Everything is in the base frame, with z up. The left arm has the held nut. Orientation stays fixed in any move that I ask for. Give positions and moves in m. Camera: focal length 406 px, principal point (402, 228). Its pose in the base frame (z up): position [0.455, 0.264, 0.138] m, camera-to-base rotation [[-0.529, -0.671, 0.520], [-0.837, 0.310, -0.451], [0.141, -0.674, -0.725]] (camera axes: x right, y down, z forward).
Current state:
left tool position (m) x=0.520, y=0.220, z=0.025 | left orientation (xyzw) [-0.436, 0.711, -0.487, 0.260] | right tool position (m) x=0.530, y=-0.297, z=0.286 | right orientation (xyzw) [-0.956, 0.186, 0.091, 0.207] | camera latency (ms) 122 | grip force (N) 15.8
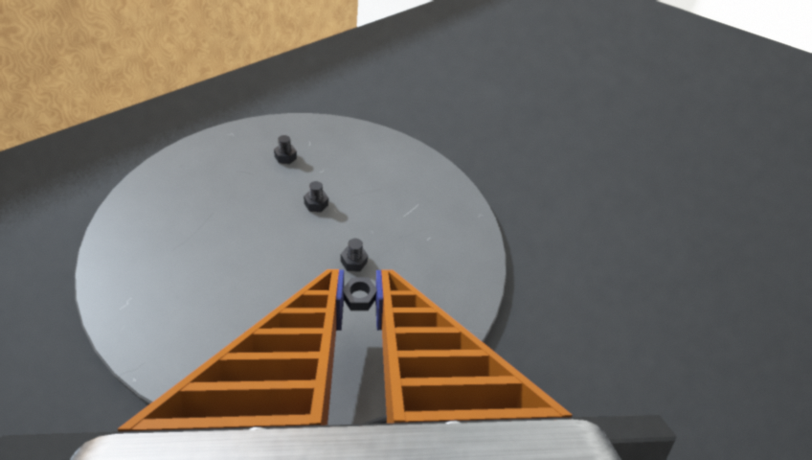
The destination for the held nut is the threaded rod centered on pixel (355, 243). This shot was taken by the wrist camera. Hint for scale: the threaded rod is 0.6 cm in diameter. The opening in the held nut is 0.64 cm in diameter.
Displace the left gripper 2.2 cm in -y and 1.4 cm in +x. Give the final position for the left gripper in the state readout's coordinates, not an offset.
x=0.534, y=0.198, z=0.025
